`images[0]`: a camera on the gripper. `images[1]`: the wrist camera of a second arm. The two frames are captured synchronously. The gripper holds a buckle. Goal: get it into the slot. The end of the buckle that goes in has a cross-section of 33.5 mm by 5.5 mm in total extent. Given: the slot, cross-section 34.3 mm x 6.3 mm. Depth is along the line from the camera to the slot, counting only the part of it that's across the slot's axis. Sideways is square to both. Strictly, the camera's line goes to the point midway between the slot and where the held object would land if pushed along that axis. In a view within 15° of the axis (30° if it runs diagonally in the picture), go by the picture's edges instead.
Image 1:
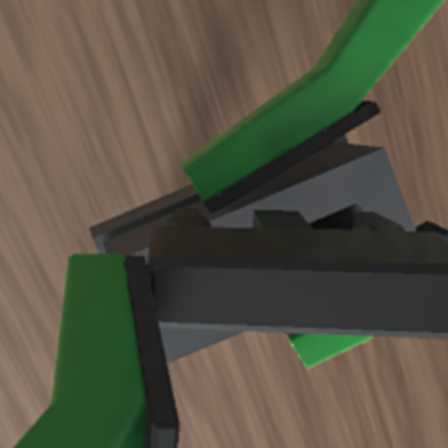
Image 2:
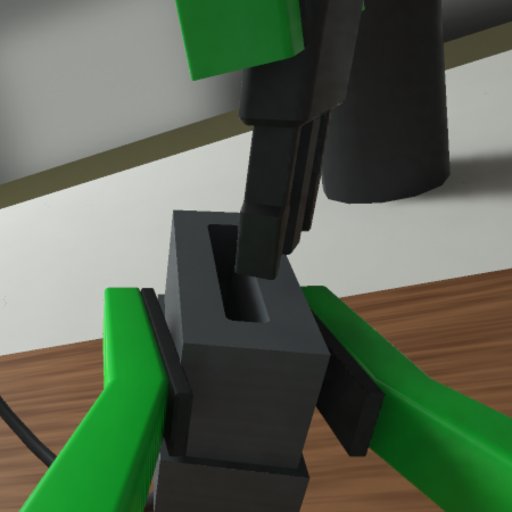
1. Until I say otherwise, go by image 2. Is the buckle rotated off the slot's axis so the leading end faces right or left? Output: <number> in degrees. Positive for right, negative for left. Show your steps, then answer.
Leading end at (276, 247)
30 mm back along its center line: (307, 50)
If it were straight, that would be at (317, 52)
The difference has a component of 9.2 px left
At about 7.81 px/mm, that's 9.2 / 7.81 = 1.2 mm
Its tail end leans asin(1.2 / 30) = 2° that way, so its leading end points right
Answer: +2

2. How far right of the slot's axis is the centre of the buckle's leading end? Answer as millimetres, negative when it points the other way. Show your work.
Leading end at (276, 247), slot at (233, 265)
Gap along the axis ≈ 5.0 mm
Pushed straight in, it lands at (271, 273)
Its miss has a component of 38.5 px right
Scale that way ≈ 6.26 px/mm
Offset = 38.5 / 6.26 = 6.2 mm
Answer: +6.2

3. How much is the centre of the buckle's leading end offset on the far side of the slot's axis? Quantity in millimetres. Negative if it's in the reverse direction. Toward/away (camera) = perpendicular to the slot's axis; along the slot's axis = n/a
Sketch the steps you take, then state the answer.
Image 2: leading end at (276, 247), slot at (233, 265)
Image 1: leading end at (274, 226), slot at (267, 260)
Let g be the gap along the axis, d the offset away from image 2's camera, and s the offset to the right in image 2
s ≈ 6.1 mm
In image 2 it looks 3.9 mm out along the axis: 0.88 g + 0.47 d - 0.02 s = 3.9
In image 1 it looks -2.3 mm out along the axis: 0.29 g - 0.66 d - 0.69 s = -2.3
Solving: g = 5.0 mm, d = -0.7 mm
Answer: -0.7

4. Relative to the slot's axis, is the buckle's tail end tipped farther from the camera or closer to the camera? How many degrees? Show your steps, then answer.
If it were straight, the buckle would be seen about 65° from end-on
It's seen about 72° from end-on
Its tail end leans 72 - 65 = 7° farther from the camera, so its leading end points closer to the camera
Answer: Farther, 7°

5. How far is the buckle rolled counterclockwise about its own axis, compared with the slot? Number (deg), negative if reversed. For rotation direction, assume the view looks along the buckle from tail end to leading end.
-23
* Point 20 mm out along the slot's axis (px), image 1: (302, 286)
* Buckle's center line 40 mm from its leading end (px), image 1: (316, 299)
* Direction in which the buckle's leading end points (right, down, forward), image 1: [0.14, -0.21, 0.97]
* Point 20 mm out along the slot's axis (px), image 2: (252, 153)
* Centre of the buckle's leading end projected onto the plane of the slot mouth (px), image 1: (266, 222)
